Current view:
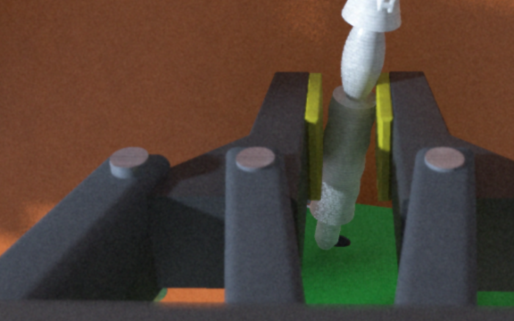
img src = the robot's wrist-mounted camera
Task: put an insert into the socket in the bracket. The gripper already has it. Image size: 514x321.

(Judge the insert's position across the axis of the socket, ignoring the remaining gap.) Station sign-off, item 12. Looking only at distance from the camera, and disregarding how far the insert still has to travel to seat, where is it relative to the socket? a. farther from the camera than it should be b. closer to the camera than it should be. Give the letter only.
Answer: b
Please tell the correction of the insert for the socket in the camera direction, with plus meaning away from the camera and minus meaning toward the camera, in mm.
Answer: +6.4 mm
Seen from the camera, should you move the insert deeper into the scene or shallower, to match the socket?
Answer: Deeper
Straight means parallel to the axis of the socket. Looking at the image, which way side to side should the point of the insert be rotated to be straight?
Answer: Right
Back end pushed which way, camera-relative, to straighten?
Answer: Away from the camera.
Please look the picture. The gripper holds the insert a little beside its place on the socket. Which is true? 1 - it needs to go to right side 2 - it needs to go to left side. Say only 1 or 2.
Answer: 1
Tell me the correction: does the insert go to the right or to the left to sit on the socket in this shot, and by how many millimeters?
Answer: To the right, 2.0 millimeters
